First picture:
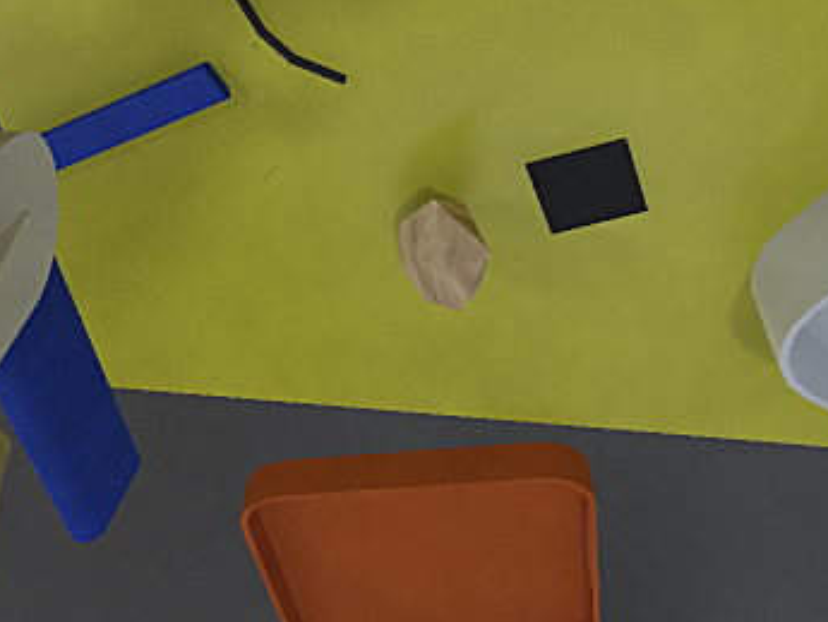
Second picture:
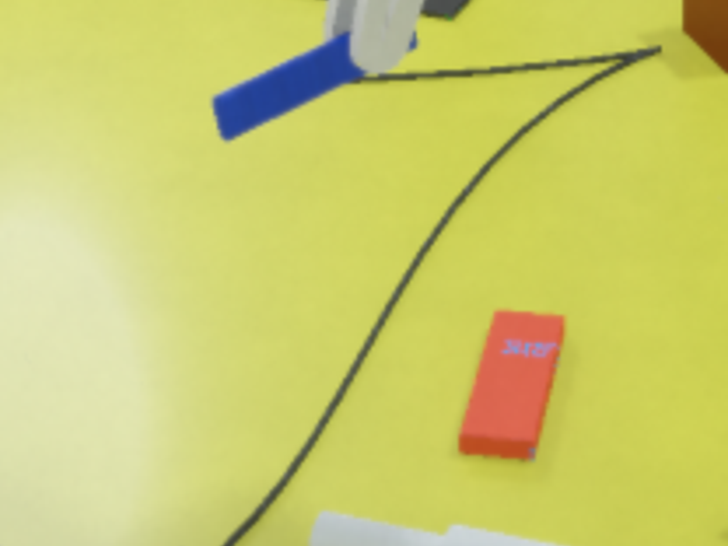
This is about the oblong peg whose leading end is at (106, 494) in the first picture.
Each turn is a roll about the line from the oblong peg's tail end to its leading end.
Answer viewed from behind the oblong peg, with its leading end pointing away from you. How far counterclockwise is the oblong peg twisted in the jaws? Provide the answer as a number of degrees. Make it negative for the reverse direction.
-14

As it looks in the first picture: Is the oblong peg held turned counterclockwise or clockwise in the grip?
Clockwise

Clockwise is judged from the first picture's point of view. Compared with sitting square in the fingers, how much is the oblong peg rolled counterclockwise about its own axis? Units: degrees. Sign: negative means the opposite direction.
-14

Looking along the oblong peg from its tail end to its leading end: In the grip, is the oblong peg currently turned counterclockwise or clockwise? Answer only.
Clockwise
